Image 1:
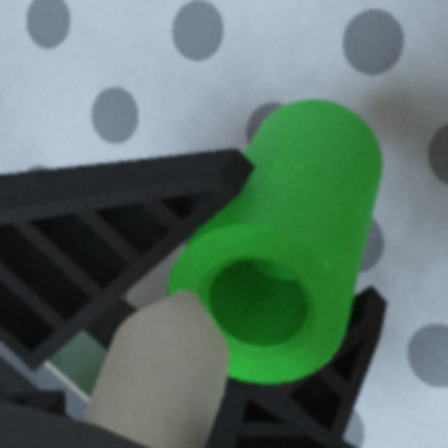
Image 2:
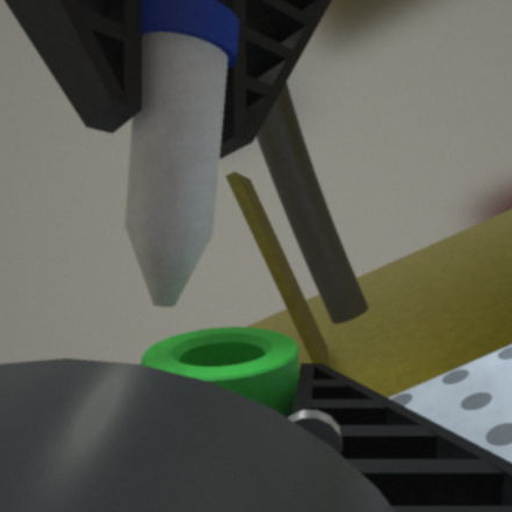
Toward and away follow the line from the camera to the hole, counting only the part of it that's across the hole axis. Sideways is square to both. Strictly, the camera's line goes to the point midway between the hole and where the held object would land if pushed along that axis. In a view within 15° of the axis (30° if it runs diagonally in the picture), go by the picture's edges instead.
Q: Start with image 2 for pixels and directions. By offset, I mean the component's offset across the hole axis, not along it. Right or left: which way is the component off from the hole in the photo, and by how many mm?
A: Left, 9.4 mm
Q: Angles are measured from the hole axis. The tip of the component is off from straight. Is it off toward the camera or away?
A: toward
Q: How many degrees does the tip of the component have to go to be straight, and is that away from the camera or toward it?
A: 5°, away from the camera
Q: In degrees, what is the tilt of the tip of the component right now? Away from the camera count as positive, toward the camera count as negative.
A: -5°
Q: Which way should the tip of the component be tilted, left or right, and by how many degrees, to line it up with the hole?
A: Right, 7 degrees
